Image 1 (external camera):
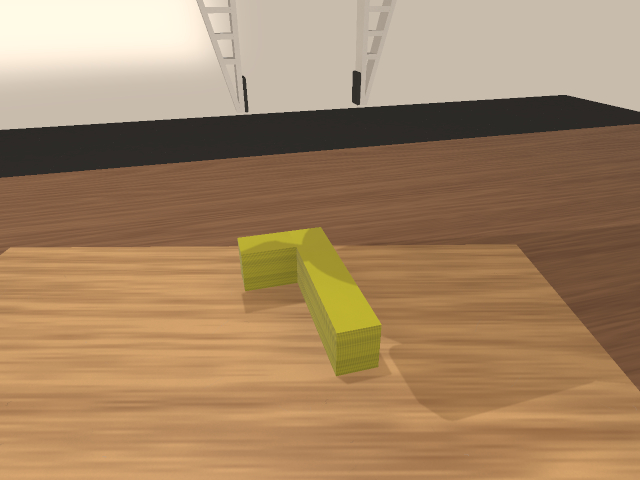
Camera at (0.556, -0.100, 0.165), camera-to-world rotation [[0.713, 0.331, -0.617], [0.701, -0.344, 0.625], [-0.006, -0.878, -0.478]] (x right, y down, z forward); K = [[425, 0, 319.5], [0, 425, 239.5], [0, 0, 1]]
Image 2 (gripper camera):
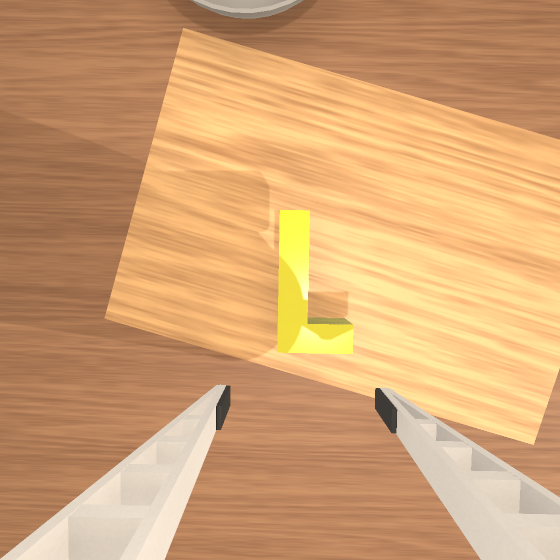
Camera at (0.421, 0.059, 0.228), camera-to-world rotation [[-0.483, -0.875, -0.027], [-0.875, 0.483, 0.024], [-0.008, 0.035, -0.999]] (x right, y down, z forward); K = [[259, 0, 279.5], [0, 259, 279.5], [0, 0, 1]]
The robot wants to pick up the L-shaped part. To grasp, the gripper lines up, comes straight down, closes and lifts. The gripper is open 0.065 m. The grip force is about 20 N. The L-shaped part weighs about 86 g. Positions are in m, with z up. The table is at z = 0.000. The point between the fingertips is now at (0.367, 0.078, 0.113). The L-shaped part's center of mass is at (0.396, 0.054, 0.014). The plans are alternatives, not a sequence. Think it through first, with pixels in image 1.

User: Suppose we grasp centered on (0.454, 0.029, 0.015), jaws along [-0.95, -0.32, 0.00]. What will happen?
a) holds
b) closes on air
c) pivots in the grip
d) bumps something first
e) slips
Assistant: Open fingertips: (298, 326) and (418, 364)
Their height above the table: 0.015 m
Way in: clear.
The fingers overlap it by 0.013 m from their tips.
They meet a corner or a slope.
That's too steep for friction to hold.
Answer: e

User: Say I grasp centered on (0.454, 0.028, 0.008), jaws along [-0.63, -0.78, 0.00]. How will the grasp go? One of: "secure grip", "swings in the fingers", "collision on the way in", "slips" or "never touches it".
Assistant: Open fingertips: (291, 362) and (416, 351)
Their height above the table: 0.008 m
Way in: clear.
The fingers overlap it by 0.021 m from their tips.
Width at the pads: 0.023 m
Once gripped, the pads press on it about 5° from head-on.
Weight: about 86 g
Center of mass: (311, 281), 0.064 m horizontally from the middle of where it's gripped
The pads can hold that.
Answer: secure grip

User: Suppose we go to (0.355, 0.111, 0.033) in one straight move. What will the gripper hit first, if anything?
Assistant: Path of the gripper's tip: (302, 107) to (326, 207)
Height above the table: 0.113 m to 0.033 m
Nothing is in the way.
Answer: Nothing

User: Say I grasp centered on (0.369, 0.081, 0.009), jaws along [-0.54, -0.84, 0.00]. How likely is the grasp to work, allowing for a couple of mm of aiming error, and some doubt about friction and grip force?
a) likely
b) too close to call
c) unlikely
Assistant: Open fingertips: (265, 263) and (355, 252)
Their height above the table: 0.009 m
Way in: a finger hits the L-shaped part at (263, 241).
Answer: c

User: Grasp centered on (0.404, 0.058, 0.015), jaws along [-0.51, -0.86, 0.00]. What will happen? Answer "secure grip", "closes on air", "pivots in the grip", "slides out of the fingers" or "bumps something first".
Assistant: Open fingertips: (272, 291) and (373, 275)
Their height above the table: 0.015 m
Way in: clear.
The fingers overlap it by 0.014 m from their tips.
Width at the pads: 0.022 m
Once gripped, the pads press on it head-on.
Weight: about 86 g
Center of mass: (311, 281), 0.008 m horizontally from the middle of where it's gripped
The pads can hold that.
Answer: secure grip

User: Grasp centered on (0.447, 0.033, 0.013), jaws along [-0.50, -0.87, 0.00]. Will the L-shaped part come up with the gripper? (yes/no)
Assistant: Open fingertips: (289, 349) and (406, 326)
Their height above the table: 0.013 m
Way in: clear.
The fingers overlap it by 0.015 m from their tips.
Width at the pads: 0.022 m
Once gripped, the pads press on it head-on.
Weight: about 86 g
Center of mass: (311, 281), 0.055 m horizontally from the middle of where it's gripped
The pads can hold that.
Answer: yes

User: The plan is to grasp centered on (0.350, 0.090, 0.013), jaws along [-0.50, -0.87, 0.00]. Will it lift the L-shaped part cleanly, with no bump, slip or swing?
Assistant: Open fingertips: (259, 244) and (343, 232)
Their height above the table: 0.013 m
Way in: clear.
Between the pads: nothing. They close 0.009 m to the side of it.
Answer: No

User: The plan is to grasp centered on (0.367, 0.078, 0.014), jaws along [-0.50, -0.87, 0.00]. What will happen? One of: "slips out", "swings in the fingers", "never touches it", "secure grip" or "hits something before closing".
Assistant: Open fingertips: (260, 258) and (349, 245)
Their height above the table: 0.014 m
Way in: a finger hits the L-shaped part at (259, 243).
Answer: hits something before closing
